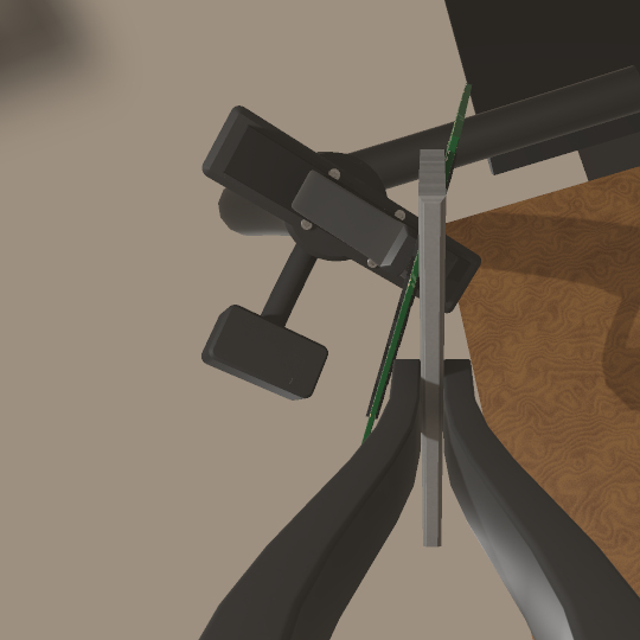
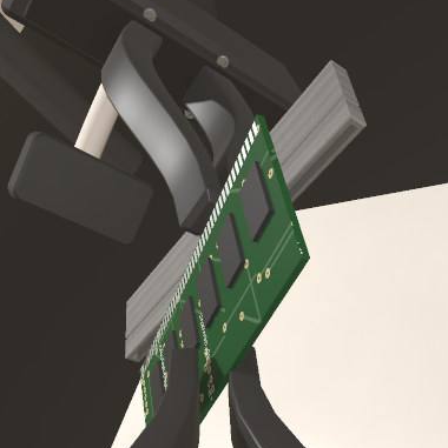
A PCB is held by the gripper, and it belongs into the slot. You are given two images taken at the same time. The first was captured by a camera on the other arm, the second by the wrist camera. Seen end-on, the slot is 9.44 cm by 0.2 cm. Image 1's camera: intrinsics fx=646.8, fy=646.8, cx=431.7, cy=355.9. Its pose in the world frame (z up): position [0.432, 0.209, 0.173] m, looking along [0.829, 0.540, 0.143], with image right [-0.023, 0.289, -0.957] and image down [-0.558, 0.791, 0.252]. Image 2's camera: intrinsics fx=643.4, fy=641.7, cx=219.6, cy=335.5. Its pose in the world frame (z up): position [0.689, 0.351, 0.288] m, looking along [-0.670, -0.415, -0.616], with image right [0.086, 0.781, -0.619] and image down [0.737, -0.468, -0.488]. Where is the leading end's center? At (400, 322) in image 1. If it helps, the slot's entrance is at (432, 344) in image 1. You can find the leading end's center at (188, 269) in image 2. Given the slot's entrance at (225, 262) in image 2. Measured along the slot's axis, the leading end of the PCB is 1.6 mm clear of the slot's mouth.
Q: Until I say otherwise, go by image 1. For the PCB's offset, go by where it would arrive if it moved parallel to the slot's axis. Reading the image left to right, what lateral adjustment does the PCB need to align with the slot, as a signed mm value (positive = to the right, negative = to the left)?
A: +7.9 mm

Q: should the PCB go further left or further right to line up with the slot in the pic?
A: further right

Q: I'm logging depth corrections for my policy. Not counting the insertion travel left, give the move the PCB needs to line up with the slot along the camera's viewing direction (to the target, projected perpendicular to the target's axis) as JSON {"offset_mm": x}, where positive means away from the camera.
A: {"offset_mm": 5.2}

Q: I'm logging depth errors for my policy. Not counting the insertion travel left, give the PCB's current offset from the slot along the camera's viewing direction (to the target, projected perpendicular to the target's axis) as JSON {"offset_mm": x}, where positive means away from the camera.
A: {"offset_mm": -5.2}

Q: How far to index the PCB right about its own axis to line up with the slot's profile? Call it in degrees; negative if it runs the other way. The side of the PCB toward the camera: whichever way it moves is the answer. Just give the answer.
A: -15

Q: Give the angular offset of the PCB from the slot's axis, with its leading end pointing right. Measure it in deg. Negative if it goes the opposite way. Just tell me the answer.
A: -6

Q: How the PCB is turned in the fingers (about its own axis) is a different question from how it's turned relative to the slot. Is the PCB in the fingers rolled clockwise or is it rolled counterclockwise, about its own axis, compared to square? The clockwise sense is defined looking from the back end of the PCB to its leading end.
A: Clockwise
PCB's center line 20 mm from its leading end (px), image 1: (411, 280)
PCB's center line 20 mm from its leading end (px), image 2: (199, 332)
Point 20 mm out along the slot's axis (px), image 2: (231, 322)
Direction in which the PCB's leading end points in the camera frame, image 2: [-0.16, -0.81, 0.57]
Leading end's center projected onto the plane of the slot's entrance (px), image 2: (188, 264)
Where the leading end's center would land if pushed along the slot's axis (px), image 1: (400, 326)

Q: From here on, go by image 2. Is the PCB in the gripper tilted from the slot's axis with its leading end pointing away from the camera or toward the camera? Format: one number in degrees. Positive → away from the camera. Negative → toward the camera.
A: -4

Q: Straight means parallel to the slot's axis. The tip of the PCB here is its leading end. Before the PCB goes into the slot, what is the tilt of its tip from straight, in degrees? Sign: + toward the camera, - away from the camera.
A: +4°
